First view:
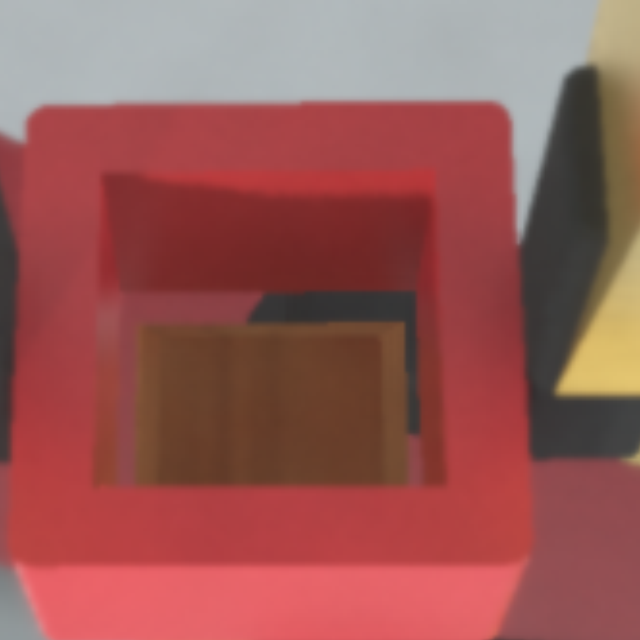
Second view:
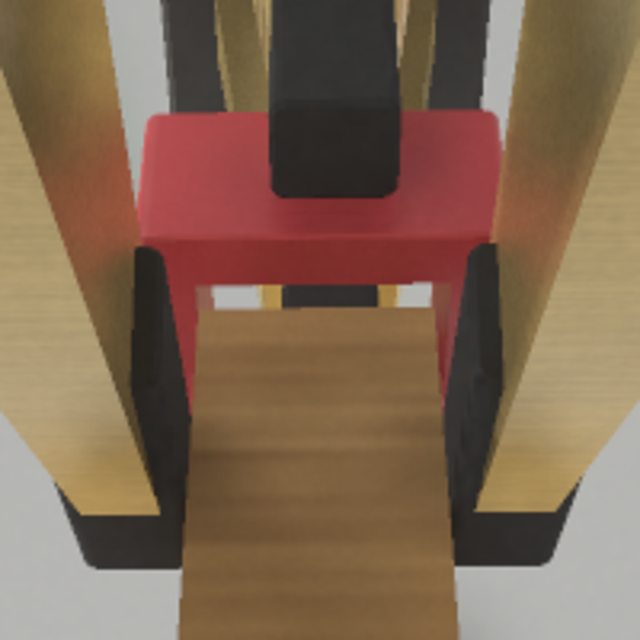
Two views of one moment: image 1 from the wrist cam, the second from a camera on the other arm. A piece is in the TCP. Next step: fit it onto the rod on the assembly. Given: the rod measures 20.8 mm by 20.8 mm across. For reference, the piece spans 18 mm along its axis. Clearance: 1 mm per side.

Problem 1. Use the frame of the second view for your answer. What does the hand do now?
It's lined up and straight, so push it straight on.

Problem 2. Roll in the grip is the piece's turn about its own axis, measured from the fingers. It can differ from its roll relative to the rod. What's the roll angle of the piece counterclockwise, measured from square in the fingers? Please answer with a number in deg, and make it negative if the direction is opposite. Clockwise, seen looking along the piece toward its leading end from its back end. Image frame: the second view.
0.0
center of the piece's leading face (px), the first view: (268, 429)
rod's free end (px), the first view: (271, 438)
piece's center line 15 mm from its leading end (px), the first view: (268, 346)
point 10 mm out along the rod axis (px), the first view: (271, 385)
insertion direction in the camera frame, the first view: [0.03, 0.32, 0.95]
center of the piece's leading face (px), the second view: (323, 379)
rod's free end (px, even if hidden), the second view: (316, 379)
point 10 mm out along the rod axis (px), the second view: (316, 309)
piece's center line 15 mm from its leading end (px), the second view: (322, 276)
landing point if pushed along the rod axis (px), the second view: (323, 380)
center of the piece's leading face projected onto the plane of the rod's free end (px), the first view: (268, 430)

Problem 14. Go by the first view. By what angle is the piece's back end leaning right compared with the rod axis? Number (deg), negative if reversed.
0.1
